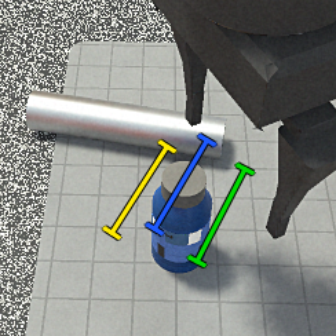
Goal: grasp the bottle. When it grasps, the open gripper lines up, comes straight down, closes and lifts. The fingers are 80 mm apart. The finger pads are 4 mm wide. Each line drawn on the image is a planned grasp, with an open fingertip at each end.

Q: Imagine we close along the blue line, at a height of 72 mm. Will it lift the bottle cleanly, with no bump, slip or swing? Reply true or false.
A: true
